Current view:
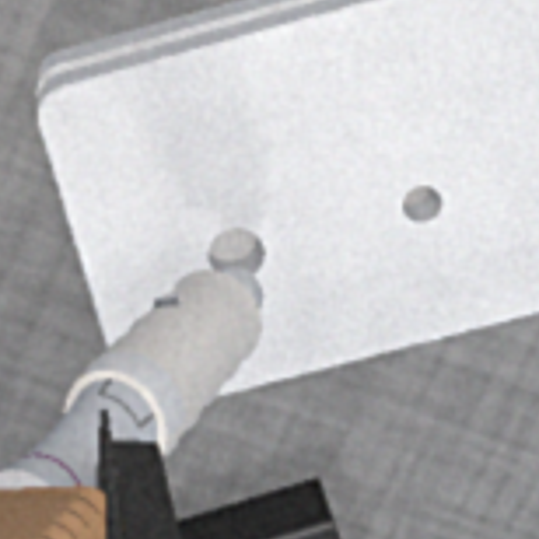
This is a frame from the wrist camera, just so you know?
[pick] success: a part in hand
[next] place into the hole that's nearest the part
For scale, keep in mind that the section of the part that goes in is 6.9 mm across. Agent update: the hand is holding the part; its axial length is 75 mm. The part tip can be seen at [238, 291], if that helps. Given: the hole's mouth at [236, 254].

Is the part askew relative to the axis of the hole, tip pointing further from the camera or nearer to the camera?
Further
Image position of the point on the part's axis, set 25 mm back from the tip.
[171, 363]
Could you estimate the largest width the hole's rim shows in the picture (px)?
57
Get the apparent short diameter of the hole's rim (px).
52
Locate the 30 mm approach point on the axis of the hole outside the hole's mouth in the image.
[273, 363]
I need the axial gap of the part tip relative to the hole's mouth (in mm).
11.2
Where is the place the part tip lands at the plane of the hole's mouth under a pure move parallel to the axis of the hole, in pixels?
[226, 254]
